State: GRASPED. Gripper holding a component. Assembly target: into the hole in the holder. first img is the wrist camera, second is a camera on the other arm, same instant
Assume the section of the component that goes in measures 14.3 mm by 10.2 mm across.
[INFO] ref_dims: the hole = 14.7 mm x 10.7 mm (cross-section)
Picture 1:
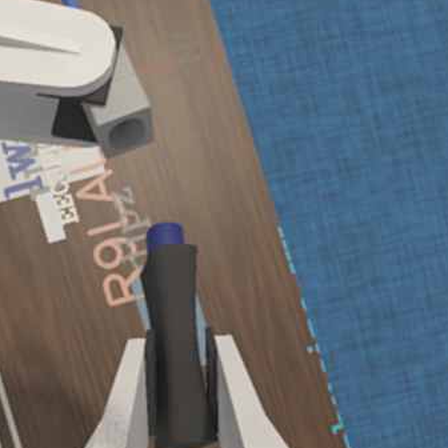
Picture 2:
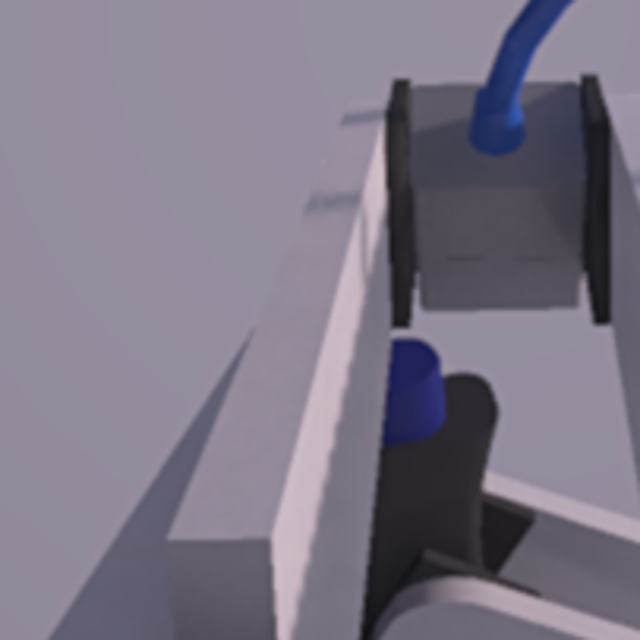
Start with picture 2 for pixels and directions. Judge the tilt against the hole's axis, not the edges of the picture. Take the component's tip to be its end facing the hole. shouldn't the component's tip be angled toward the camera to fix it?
yes

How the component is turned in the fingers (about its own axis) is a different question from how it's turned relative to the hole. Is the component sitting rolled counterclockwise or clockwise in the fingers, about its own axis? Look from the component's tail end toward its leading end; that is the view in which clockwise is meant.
Clockwise

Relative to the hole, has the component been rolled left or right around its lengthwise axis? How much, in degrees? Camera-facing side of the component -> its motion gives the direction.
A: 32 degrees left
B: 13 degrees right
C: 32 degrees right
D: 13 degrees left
B

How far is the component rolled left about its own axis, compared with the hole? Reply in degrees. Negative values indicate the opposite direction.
-13

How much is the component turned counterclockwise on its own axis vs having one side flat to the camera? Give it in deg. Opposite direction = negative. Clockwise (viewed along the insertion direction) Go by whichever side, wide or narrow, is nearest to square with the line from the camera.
-6
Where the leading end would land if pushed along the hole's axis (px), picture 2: [374, 257]

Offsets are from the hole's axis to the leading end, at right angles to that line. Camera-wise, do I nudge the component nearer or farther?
nearer

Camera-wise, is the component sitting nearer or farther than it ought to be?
farther
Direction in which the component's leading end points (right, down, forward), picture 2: [-0.06, -0.87, -0.49]
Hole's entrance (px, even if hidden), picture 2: [499, 257]
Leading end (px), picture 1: [163, 231]
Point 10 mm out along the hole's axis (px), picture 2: [500, 303]
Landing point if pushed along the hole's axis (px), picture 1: [132, 159]
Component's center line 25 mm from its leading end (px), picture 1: [171, 314]
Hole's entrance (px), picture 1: [127, 134]
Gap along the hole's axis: 24.6 mm
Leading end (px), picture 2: [387, 363]
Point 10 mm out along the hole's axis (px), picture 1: [140, 165]
